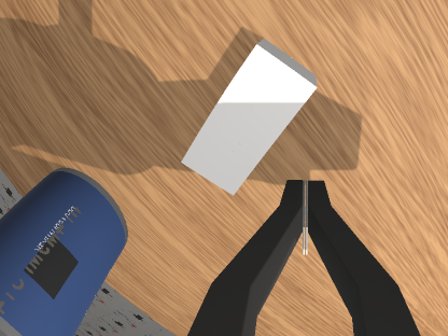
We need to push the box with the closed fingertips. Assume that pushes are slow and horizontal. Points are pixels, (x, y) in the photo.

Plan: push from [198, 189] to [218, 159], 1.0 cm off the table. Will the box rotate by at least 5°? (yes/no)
no
